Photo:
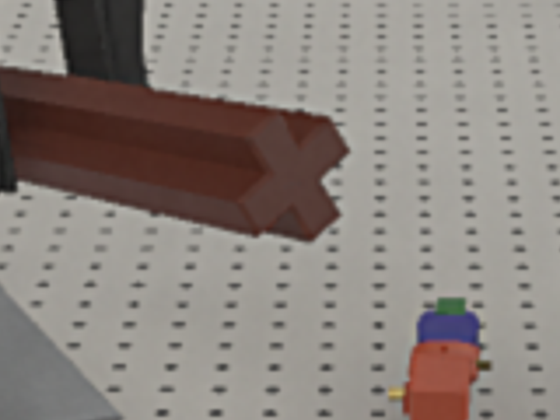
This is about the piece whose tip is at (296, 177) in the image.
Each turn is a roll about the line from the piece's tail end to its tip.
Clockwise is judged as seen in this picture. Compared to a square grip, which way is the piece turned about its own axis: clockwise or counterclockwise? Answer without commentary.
Counterclockwise
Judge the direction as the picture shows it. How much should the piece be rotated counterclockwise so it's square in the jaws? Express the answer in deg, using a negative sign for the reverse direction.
-27
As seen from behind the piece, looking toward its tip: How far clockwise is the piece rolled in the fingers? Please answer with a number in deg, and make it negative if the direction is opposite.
+27
